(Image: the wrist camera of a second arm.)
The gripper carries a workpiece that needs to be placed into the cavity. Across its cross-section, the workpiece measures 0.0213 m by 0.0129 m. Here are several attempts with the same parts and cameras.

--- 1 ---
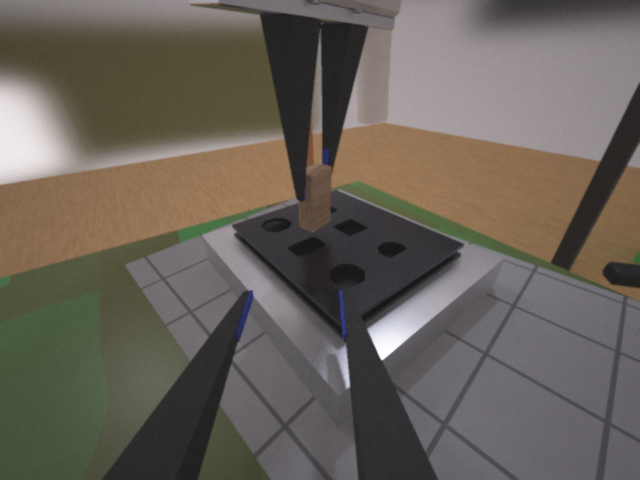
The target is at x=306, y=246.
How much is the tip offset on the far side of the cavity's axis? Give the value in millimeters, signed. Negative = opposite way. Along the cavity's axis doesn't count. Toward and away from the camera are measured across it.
+12.0

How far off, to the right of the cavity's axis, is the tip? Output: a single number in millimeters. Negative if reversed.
+6.4

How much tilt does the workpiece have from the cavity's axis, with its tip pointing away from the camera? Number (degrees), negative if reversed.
+2

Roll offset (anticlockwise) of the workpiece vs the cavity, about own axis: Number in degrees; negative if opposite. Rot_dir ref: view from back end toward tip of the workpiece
+15

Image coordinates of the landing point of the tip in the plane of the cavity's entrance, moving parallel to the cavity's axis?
x=315, y=236

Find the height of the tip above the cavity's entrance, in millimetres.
9.8 mm

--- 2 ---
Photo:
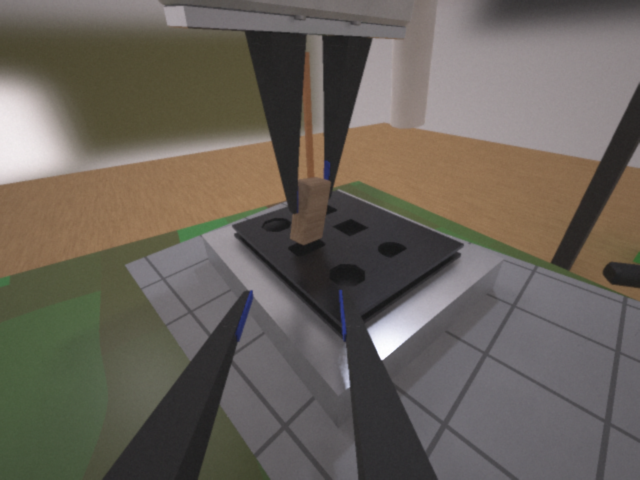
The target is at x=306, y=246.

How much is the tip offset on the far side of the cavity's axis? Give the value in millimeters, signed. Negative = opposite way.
+1.9

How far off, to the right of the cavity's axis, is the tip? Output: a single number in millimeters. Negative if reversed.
0.0

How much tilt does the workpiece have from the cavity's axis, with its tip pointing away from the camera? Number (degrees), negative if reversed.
-7

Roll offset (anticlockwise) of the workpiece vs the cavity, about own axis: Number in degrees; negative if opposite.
+14

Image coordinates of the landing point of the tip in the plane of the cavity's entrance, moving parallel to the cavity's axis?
x=306, y=244

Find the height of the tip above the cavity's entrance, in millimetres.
4.8 mm

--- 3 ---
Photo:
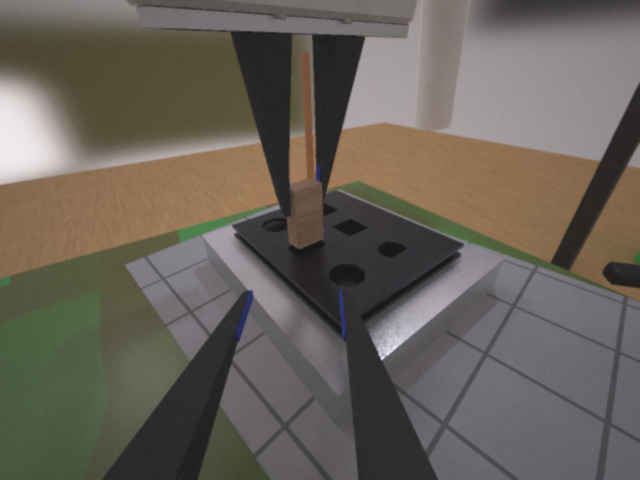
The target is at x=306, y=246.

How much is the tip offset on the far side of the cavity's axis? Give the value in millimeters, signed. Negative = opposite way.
0.0

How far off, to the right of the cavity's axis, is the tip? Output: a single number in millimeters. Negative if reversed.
0.0

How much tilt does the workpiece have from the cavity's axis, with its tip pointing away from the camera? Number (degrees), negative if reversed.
0

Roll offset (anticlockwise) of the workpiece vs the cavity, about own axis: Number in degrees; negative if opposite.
0

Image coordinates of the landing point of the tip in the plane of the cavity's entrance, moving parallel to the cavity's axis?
x=306, y=246

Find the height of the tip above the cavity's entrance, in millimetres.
4.2 mm

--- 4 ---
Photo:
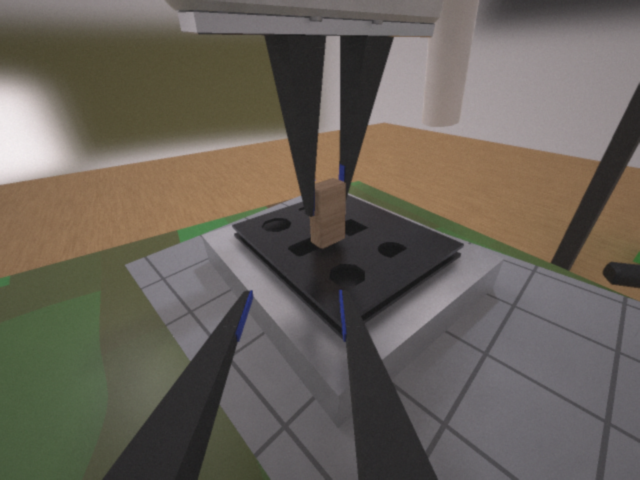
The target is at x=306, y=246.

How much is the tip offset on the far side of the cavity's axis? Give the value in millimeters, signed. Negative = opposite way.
+1.0

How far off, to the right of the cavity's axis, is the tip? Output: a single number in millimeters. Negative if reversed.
+14.5

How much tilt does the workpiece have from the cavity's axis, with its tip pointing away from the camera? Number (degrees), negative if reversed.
+1

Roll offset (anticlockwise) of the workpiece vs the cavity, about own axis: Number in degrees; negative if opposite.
0

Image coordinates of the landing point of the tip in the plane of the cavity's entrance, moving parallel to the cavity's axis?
x=328, y=244

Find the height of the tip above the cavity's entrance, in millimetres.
3.4 mm

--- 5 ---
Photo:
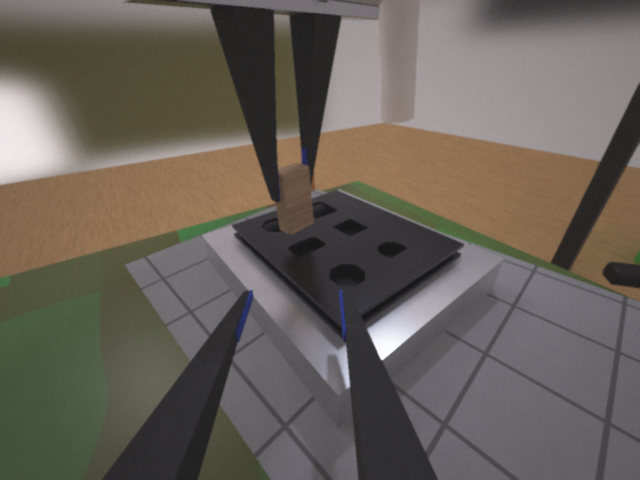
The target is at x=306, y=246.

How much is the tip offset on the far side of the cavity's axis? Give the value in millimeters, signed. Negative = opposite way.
+5.2

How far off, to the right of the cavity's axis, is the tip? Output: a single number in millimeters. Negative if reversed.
-5.6

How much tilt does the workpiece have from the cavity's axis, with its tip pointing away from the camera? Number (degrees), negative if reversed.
-1

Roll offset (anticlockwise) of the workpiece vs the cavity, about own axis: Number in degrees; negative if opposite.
+7

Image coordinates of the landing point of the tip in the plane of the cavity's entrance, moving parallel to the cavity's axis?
x=298, y=242

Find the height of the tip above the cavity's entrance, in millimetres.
12.4 mm

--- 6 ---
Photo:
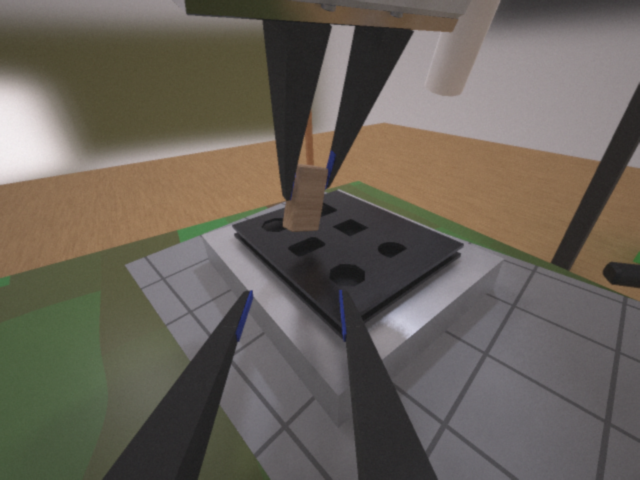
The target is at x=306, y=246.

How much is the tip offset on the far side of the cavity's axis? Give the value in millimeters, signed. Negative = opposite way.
-2.0

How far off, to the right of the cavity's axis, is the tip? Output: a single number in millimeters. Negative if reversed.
-3.3

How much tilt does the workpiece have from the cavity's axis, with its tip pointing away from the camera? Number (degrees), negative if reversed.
-13

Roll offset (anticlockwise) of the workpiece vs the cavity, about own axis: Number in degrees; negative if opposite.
-1

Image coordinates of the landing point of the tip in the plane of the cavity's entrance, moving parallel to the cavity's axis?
x=302, y=248

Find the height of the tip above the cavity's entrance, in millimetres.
14.8 mm
